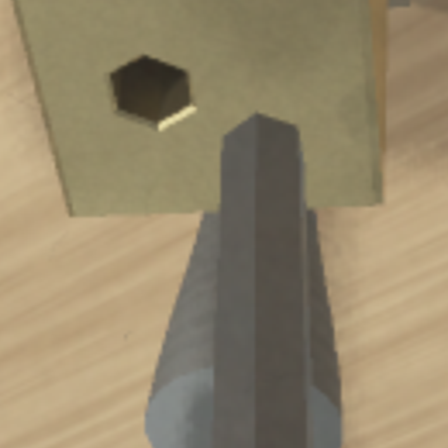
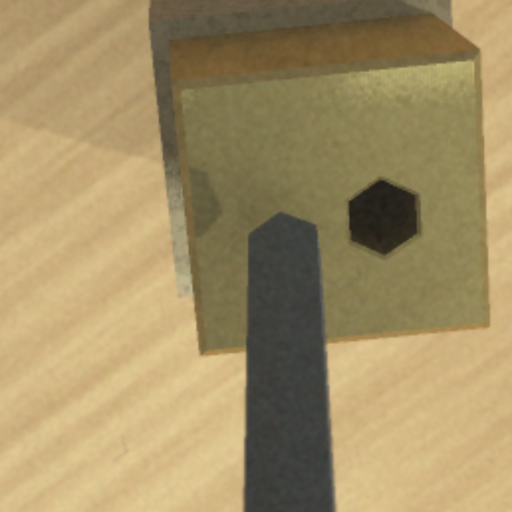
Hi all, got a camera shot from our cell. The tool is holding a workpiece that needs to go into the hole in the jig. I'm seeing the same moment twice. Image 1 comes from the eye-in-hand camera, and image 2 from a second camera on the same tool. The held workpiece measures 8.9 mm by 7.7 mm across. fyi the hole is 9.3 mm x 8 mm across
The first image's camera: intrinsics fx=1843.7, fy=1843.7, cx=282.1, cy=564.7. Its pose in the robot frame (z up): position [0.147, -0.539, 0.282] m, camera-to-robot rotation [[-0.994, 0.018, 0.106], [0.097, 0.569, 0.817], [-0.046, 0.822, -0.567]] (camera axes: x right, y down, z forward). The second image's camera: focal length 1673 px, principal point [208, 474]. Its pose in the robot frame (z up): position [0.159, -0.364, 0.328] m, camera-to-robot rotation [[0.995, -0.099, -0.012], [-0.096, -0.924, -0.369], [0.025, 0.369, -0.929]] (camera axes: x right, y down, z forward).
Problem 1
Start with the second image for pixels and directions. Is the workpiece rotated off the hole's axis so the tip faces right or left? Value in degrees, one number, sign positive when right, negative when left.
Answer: 3
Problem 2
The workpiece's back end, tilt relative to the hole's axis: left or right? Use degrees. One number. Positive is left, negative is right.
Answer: 3
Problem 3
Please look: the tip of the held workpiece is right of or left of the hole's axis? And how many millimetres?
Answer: left, 12.3 mm
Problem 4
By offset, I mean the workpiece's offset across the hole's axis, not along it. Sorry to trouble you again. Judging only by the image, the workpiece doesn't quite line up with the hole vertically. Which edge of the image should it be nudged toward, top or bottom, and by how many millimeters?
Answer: Top, 1.1 mm
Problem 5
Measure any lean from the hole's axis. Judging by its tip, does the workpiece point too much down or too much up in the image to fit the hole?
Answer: up
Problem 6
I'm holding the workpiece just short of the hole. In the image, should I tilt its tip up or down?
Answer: Down
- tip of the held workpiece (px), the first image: [263, 151]
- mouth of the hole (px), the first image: [150, 93]
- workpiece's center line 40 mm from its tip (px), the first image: [263, 392]
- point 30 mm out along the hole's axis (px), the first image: [123, 306]
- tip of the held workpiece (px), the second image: [285, 247]
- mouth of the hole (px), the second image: [383, 218]
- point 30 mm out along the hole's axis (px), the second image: [419, 285]
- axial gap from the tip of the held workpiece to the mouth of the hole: 9.3 mm
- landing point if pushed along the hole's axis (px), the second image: [279, 227]
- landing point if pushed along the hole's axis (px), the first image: [268, 88]
